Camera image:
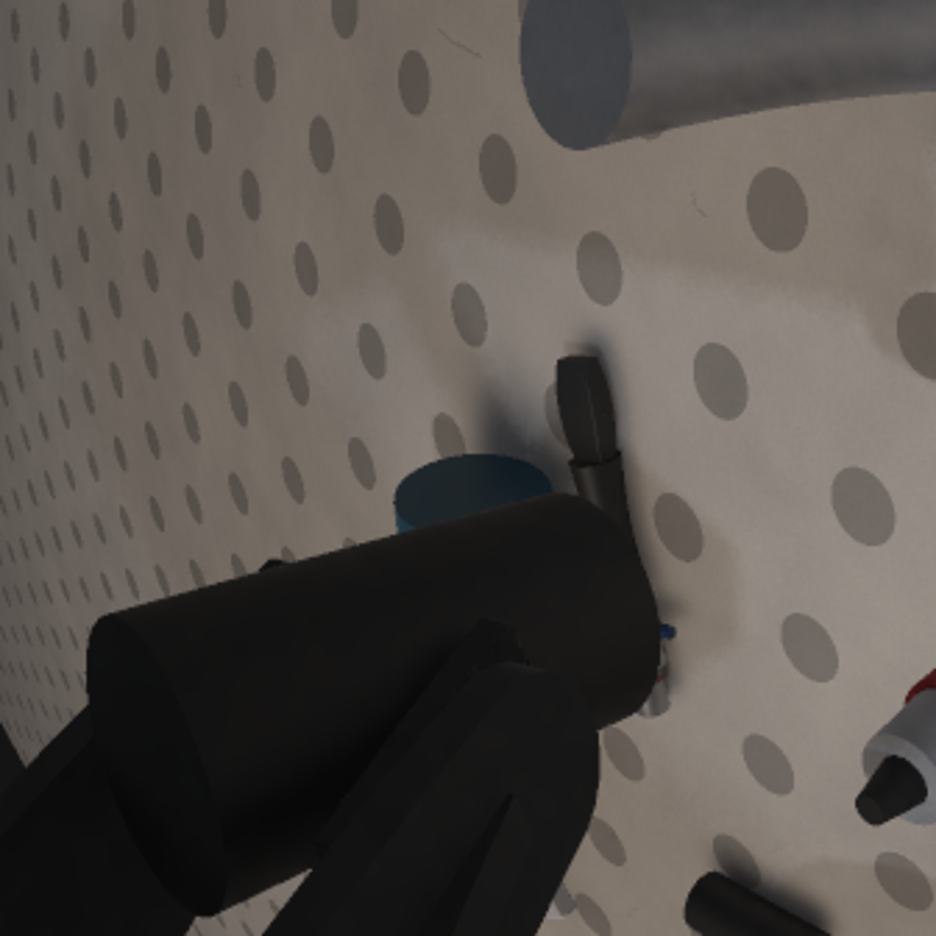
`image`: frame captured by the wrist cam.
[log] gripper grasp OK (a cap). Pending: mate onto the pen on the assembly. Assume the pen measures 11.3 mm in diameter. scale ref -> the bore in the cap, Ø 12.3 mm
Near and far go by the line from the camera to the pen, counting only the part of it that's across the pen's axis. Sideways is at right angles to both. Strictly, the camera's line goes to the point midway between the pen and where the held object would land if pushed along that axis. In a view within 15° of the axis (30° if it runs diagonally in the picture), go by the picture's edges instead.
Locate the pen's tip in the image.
(869, 810)
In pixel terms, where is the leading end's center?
(581, 608)
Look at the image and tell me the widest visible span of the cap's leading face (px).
236
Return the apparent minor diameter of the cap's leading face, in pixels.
142
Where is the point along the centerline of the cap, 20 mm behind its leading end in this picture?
(354, 691)
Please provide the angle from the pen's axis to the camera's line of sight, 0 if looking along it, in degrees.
53
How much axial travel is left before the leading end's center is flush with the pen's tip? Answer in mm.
27.1 mm
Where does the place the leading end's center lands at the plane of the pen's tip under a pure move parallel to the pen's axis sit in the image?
(824, 476)
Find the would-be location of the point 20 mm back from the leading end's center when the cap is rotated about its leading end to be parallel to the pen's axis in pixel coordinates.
(353, 737)
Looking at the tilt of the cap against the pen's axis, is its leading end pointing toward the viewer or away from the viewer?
Away
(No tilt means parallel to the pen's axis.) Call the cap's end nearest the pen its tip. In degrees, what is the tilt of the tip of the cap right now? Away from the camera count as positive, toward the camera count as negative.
+10°
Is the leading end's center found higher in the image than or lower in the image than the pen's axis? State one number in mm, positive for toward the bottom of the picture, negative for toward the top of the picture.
-26.0
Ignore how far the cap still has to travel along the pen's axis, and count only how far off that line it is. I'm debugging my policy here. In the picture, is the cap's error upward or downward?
Upward
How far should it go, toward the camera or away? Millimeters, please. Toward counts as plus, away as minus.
-21.4 mm
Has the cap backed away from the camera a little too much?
No
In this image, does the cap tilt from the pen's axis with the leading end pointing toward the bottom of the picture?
Yes
